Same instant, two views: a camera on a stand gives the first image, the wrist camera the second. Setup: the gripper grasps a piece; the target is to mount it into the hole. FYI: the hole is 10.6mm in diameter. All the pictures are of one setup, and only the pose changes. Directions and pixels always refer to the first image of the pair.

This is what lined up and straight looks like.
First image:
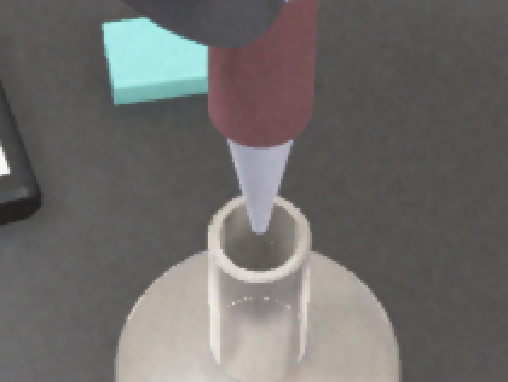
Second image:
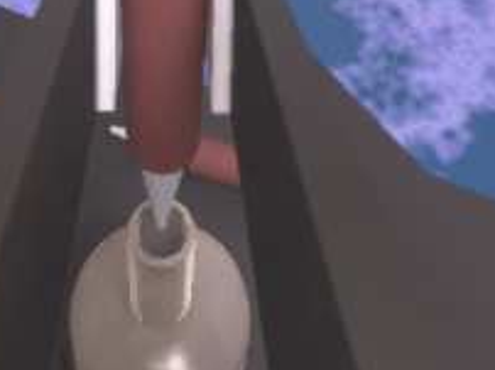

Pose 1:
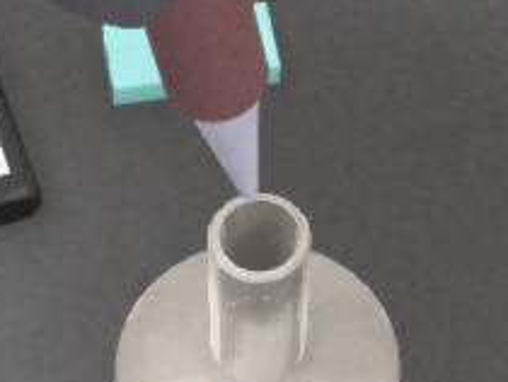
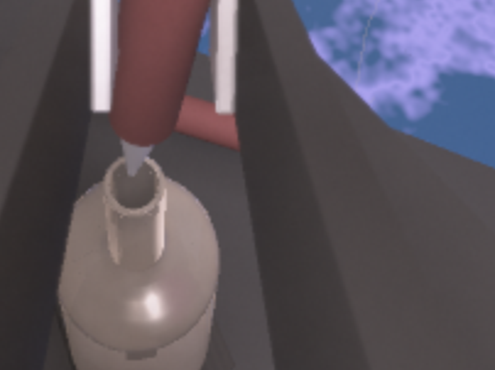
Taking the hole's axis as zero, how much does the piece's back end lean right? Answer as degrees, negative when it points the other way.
-8
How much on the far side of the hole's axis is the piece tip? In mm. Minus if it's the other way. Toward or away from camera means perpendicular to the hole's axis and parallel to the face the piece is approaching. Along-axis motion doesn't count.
1
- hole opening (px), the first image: (259,235)
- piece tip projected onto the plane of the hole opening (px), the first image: (250,229)
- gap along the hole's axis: 9 mm

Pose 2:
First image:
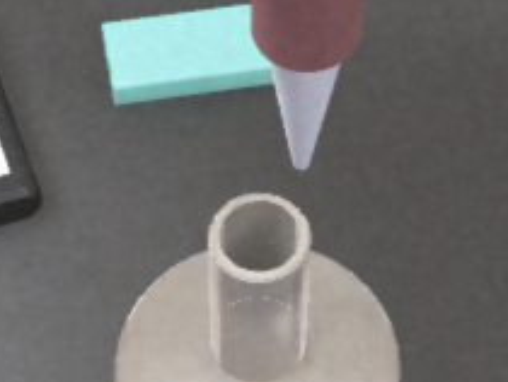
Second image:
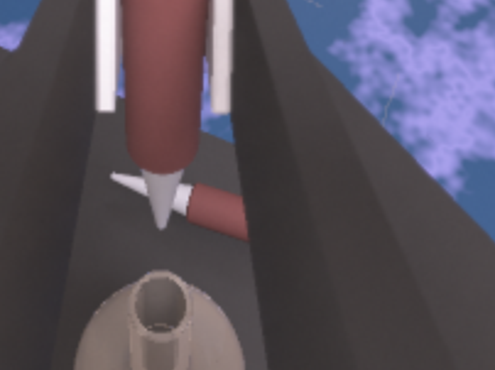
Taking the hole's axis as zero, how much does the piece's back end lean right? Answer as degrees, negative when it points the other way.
0
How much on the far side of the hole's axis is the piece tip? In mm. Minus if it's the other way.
-2
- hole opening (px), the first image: (259,235)
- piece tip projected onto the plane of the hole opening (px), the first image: (297,252)
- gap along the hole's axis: 23 mm

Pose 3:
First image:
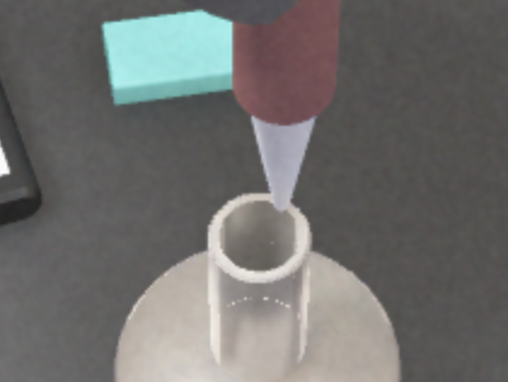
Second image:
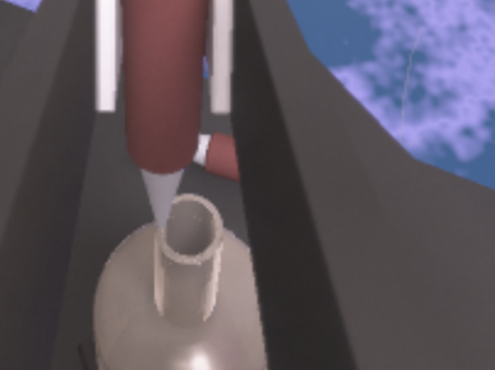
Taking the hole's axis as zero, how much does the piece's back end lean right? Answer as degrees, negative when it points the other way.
0
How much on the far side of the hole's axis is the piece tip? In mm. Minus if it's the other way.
5
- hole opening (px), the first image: (259,235)
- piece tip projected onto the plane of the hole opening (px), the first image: (281,205)
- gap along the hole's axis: 0 mm

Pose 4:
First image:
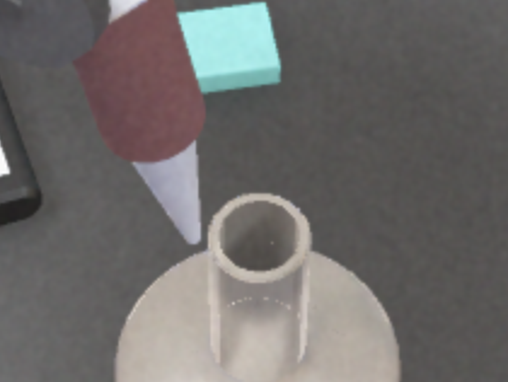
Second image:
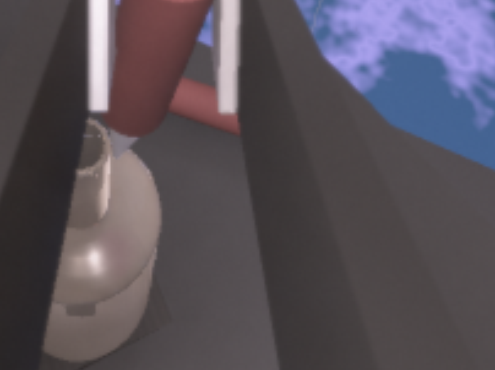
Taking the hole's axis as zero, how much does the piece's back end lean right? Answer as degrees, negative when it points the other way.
-8
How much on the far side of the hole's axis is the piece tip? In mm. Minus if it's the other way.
-5
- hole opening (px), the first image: (259,235)
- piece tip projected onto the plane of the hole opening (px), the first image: (194,269)
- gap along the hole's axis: 8 mm

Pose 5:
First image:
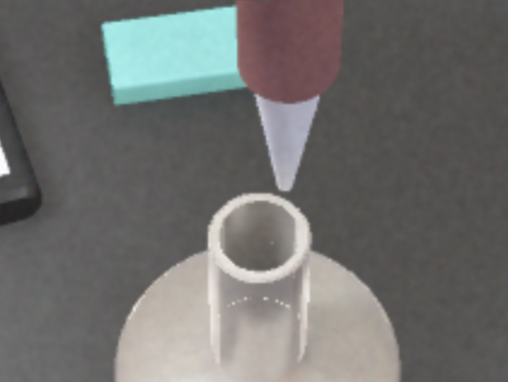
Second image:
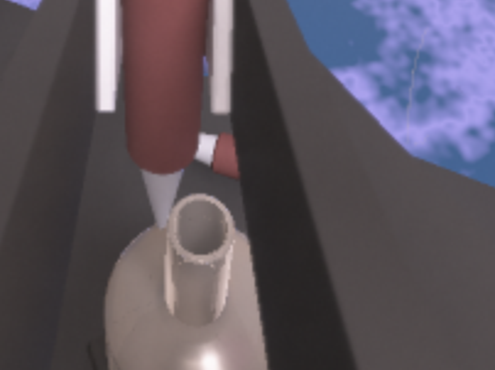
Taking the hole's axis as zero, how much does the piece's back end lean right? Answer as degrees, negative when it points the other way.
0
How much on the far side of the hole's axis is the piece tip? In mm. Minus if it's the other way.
7
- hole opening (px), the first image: (259,235)
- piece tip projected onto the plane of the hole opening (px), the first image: (284,189)
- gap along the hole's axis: 1 mm
